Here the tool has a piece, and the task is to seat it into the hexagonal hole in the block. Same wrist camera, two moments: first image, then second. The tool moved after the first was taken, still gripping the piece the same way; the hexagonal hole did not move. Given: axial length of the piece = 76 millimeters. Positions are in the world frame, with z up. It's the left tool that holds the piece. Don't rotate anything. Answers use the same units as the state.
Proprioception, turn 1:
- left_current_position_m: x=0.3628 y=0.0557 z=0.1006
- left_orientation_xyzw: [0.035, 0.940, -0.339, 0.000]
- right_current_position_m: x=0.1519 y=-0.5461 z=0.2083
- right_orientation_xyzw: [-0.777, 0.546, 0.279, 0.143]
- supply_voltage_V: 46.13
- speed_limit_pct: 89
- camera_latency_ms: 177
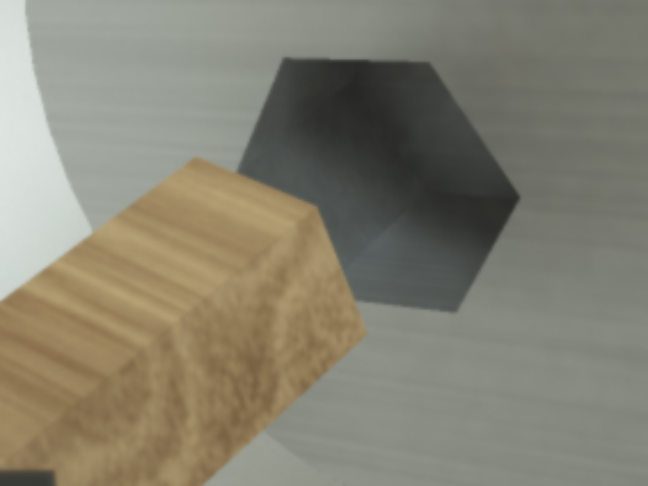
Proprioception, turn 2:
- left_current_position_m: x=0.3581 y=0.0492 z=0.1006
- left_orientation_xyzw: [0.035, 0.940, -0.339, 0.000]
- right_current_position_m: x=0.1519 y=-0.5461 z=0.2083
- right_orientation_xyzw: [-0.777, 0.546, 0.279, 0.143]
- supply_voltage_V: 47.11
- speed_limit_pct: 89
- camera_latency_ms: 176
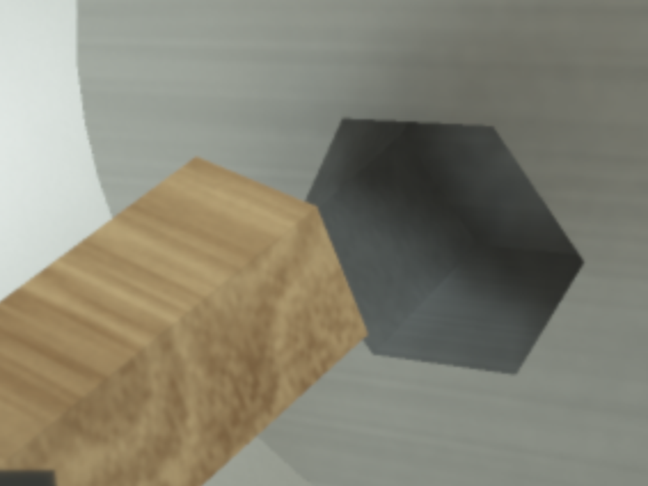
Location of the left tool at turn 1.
x=0.3628 y=0.0557 z=0.1006
